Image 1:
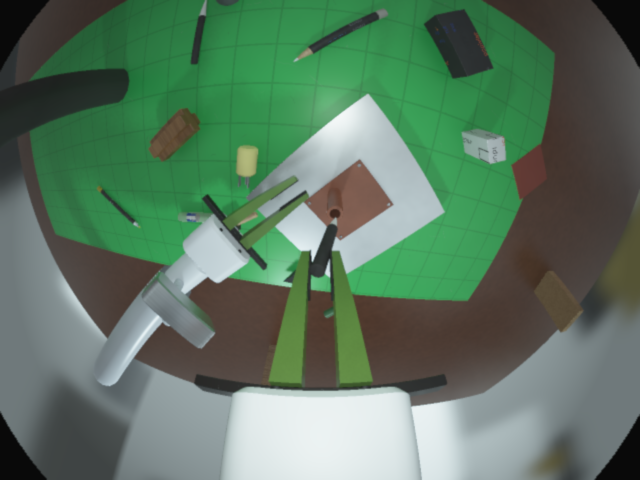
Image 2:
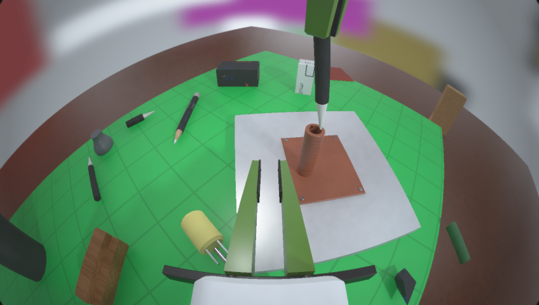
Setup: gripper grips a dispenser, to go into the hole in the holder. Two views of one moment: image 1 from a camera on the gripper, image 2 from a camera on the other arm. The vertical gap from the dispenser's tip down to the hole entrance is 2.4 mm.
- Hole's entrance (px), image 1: x=334, y=213
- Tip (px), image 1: x=335, y=218
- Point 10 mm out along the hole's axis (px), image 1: x=335, y=218
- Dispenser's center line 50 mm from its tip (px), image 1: x=328, y=238
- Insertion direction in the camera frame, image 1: [0.05, -0.55, 0.84]
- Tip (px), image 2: x=320, y=128
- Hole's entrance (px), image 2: x=315, y=129
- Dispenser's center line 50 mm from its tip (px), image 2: x=322, y=76
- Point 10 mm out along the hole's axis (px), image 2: x=317, y=120
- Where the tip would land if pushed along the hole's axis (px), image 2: x=320, y=131
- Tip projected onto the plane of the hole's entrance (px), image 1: x=335, y=217
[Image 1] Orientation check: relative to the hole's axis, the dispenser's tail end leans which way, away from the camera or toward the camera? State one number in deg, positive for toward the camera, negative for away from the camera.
8
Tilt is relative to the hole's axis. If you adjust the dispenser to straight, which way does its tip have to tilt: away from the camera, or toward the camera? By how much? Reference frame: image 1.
Toward the camera, 8 degrees
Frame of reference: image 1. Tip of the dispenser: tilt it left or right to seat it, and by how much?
Left by 7°
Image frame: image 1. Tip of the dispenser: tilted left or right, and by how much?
Right by 7°
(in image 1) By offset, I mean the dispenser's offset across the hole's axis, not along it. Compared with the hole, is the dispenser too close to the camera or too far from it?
Too far
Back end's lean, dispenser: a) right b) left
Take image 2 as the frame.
b
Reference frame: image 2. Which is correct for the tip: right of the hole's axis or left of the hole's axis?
Right
